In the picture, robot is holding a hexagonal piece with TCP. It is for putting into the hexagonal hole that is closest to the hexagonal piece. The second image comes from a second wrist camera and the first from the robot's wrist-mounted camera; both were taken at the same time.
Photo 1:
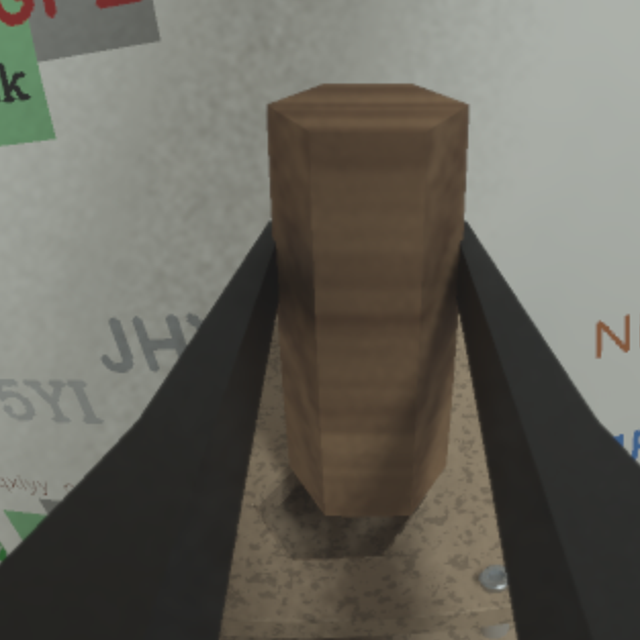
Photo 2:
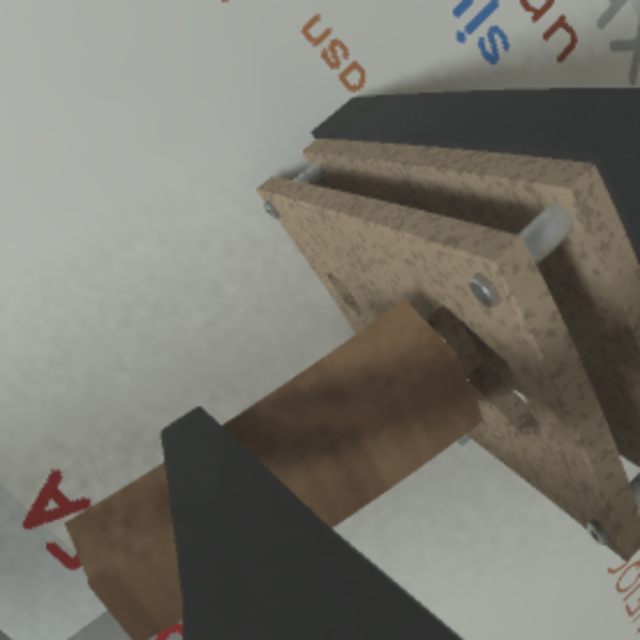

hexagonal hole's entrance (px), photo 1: [338, 501]
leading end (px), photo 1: [367, 467]
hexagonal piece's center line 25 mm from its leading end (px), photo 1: [367, 362]
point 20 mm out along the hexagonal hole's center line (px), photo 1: [323, 425]
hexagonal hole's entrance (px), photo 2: [482, 373]
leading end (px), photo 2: [435, 365]
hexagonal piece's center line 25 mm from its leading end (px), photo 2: [320, 446]
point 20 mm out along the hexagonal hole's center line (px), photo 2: [397, 447]
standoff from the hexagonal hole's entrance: 5.9 mm
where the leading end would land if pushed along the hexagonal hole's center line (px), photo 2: [459, 343]
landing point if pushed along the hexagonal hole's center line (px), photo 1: [371, 488]
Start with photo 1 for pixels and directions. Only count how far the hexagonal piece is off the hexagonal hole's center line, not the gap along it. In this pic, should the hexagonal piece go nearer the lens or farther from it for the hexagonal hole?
Nearer
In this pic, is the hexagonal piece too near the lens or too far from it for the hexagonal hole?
Too far
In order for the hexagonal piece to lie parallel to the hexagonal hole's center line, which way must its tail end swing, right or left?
left
